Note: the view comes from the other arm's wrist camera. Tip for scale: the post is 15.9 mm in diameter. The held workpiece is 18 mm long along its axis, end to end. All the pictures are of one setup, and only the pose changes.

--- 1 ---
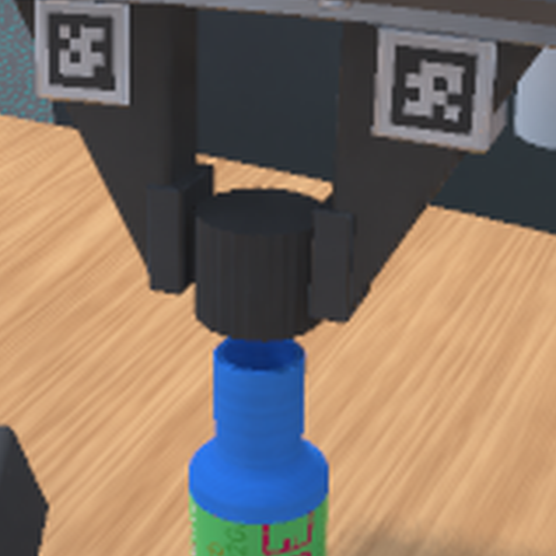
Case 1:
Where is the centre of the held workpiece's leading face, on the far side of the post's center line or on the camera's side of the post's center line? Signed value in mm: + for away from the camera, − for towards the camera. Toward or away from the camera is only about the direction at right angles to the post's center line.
0.0
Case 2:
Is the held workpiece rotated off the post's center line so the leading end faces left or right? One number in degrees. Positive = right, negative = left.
0
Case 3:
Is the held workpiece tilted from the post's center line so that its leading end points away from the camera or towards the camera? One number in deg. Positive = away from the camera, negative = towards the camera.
0
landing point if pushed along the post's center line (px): [259, 352]
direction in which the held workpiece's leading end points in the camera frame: [-0.08, 0.87, 0.49]

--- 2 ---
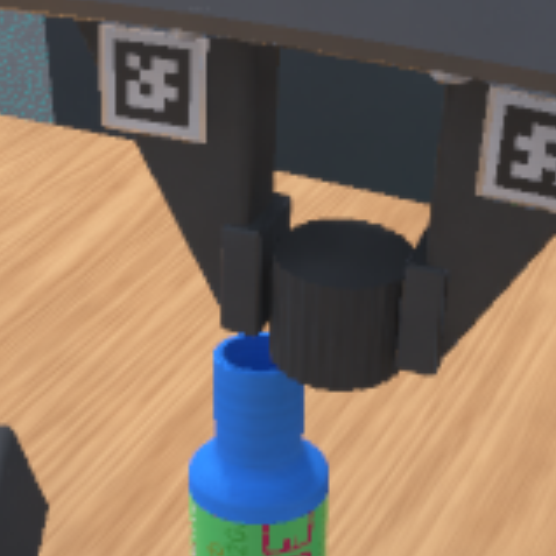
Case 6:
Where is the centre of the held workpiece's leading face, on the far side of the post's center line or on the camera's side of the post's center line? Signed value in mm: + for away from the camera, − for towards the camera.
-11.6
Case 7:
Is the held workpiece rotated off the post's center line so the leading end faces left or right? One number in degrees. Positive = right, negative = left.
-1
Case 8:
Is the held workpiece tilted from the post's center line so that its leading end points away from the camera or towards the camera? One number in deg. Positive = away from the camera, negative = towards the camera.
7
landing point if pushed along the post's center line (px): [336, 387]
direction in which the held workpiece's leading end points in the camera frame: [-0.10, 0.81, 0.58]

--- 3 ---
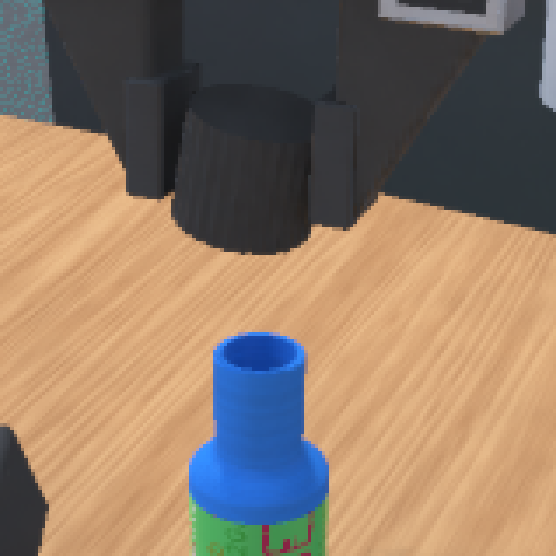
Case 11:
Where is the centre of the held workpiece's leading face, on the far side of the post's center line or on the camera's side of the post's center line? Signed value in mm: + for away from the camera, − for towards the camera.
-7.7
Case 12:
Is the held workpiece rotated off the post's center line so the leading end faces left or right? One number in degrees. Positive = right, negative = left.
-9
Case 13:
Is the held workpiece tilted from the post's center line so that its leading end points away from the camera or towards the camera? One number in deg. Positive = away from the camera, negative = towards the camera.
6
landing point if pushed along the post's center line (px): [239, 373]
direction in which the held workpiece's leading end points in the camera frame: [-0.24, 0.80, 0.55]
